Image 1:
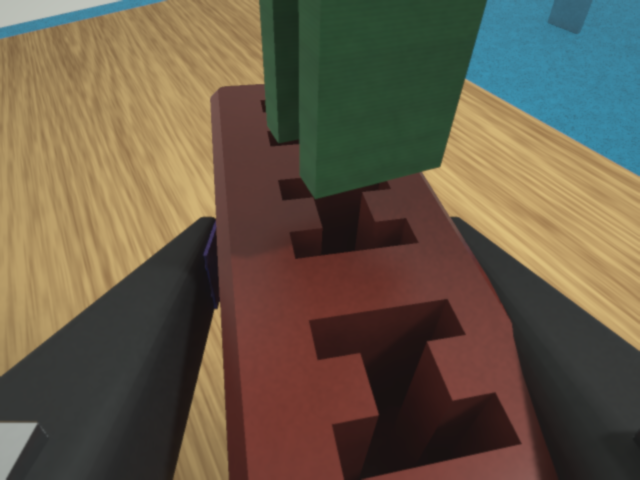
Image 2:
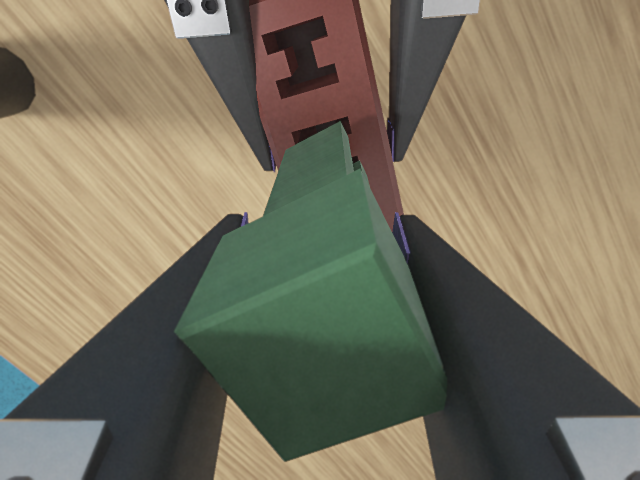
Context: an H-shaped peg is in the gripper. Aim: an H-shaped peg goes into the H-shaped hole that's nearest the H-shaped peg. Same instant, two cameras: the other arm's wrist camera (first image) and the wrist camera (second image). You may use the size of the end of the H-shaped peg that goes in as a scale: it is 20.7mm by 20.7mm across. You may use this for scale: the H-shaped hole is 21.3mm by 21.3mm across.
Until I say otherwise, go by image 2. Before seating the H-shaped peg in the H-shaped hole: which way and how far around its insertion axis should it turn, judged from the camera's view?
clockwise 11.9°
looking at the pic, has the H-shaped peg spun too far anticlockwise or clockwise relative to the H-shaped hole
anticlockwise
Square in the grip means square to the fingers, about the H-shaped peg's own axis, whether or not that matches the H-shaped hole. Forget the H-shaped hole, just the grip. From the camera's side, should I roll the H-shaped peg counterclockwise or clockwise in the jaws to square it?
clockwise
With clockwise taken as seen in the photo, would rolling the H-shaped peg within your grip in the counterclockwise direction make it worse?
Yes
